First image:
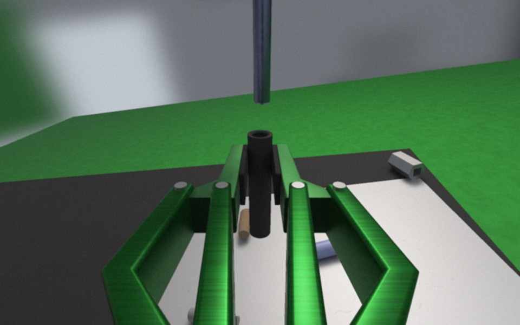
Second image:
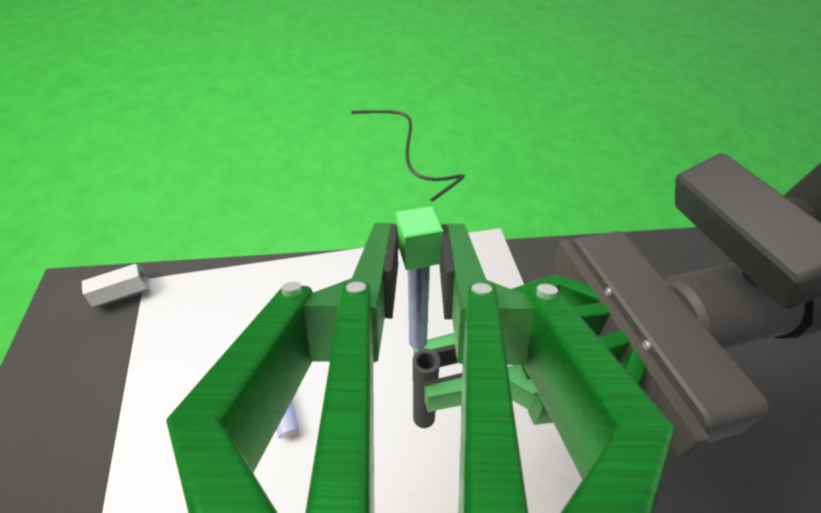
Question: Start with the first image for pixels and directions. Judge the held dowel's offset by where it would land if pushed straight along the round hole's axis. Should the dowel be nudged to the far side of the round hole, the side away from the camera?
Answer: No
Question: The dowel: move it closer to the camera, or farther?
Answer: Closer
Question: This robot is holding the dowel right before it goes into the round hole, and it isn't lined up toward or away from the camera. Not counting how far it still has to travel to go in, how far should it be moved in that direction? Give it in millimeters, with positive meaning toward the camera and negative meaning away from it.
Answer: +4 mm
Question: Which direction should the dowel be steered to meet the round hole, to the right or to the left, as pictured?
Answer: It should be steered to the left.
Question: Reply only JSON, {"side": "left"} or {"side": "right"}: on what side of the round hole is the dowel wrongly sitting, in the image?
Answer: {"side": "right"}
